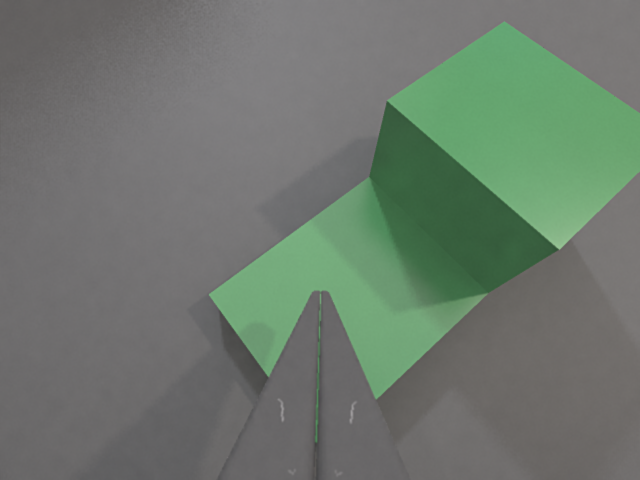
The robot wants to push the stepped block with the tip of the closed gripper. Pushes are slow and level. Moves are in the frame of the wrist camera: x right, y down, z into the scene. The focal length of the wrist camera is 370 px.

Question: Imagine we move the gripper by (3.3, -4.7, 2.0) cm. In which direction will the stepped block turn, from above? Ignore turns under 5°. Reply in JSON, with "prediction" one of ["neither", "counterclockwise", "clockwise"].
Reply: {"prediction": "clockwise"}

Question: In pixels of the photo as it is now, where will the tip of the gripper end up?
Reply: (430, 135)

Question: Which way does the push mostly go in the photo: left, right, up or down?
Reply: up
